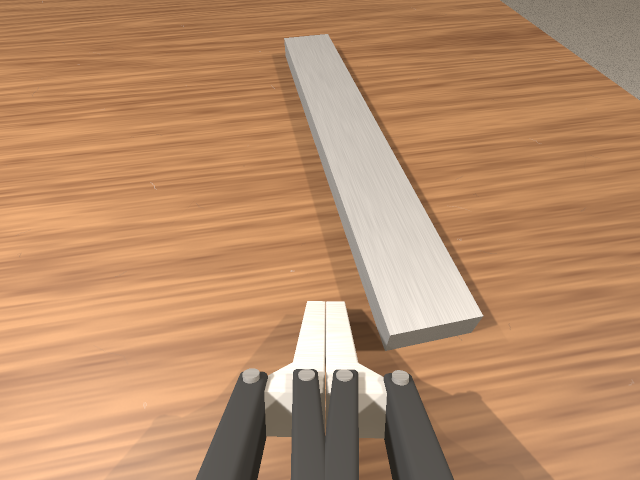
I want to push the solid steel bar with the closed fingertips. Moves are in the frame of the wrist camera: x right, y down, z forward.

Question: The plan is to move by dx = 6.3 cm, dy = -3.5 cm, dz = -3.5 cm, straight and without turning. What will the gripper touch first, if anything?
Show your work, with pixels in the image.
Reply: Path of the gripper's tip: [325, 316] to [520, 231]
Height above the table: 0.6 cm to 5.5 cm
After 1.8 cm, a finger hits the solid steel bar at [380, 307].
Answer: The solid steel bar
